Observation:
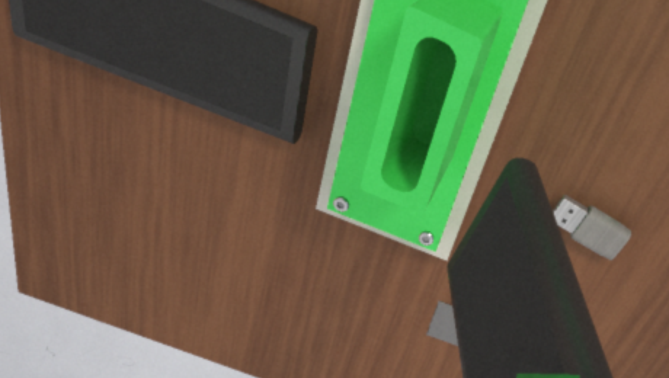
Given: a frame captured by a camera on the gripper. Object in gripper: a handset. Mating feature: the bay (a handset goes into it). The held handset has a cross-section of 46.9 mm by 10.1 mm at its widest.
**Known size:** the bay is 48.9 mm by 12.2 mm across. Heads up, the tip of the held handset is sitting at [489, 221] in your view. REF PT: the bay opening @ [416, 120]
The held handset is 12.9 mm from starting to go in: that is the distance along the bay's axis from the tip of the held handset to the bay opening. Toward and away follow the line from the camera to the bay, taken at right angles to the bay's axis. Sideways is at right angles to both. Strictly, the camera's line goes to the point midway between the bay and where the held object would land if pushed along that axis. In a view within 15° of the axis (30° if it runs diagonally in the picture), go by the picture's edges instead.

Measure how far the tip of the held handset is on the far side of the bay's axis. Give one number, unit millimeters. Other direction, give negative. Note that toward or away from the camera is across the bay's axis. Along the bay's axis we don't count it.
11.7

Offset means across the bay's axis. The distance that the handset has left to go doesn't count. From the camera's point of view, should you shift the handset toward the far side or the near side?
The near side

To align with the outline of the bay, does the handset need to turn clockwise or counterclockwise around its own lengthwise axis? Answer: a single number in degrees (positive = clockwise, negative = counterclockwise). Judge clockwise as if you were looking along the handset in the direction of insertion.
-8

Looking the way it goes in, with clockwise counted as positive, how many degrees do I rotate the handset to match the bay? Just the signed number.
-8

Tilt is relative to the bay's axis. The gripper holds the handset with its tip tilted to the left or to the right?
The tip is tilted to the left.

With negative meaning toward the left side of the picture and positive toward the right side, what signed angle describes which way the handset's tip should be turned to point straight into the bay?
+19°

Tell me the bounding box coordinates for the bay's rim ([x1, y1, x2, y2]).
[381, 37, 455, 192]

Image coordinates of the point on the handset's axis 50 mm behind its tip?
[518, 340]

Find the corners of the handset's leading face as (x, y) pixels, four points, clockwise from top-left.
[512, 152], [542, 165], [470, 280], [442, 271]

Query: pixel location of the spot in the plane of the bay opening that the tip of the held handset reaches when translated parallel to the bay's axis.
[495, 203]

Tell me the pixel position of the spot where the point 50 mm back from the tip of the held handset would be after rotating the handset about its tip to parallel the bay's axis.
[459, 317]

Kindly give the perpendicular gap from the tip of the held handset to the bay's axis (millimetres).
34.6 mm

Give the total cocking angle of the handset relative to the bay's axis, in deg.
19 degrees
